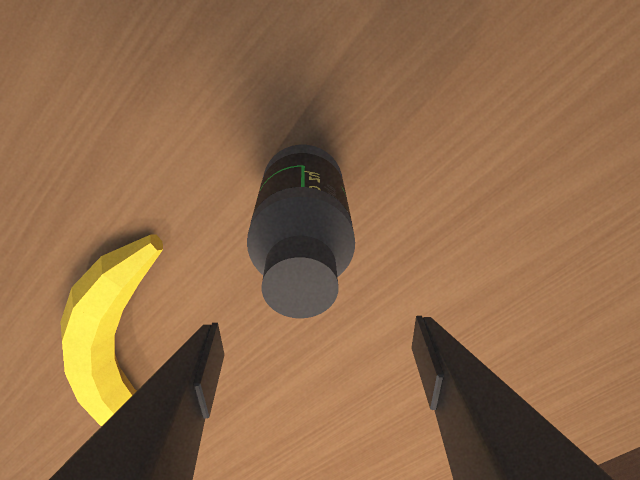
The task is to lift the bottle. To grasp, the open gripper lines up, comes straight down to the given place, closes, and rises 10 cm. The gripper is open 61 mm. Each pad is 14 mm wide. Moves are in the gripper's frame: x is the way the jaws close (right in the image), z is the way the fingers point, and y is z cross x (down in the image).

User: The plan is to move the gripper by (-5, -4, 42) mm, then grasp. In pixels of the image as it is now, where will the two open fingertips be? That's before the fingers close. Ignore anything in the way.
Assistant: (228, 256) and (378, 251)

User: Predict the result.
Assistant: It's held firmly, and lifts cleanly.

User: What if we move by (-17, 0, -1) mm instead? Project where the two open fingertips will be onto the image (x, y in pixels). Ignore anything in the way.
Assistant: (166, 342) and (360, 336)

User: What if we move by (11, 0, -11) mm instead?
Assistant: (253, 363) and (460, 356)
